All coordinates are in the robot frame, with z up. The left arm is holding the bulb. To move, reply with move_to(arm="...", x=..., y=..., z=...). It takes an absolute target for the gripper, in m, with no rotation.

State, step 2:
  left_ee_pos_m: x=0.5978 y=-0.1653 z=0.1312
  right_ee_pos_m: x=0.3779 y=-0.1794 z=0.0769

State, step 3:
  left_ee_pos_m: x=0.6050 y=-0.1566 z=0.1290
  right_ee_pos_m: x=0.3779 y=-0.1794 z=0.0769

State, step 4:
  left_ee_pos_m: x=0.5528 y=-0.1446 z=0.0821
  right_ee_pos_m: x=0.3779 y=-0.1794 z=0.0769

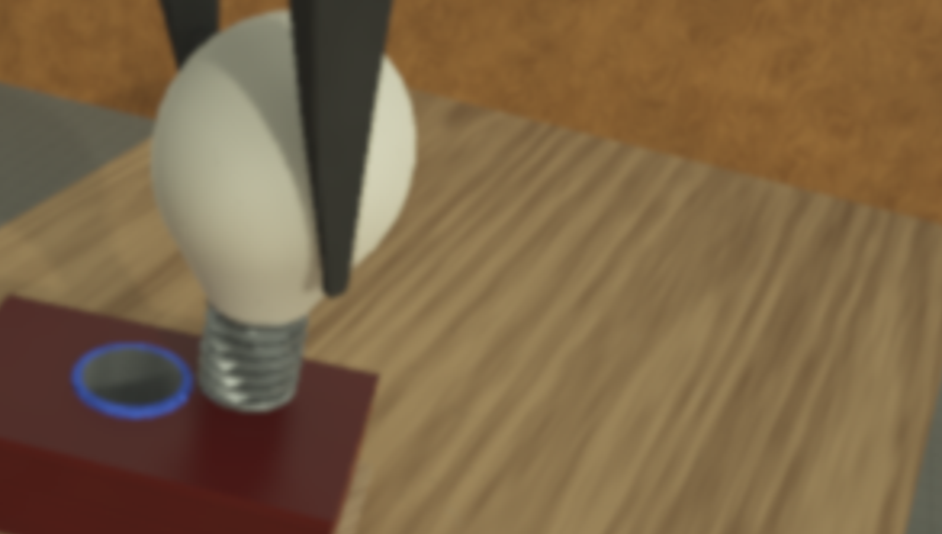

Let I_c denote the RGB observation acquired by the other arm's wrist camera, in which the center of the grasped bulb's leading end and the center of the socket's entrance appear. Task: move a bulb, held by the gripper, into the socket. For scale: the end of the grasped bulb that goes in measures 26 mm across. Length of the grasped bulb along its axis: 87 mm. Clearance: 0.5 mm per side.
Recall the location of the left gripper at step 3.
x=0.6050 y=-0.1566 z=0.1290

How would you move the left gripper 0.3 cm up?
move_to(arm="left", x=0.5528, y=-0.1446, z=0.0851)
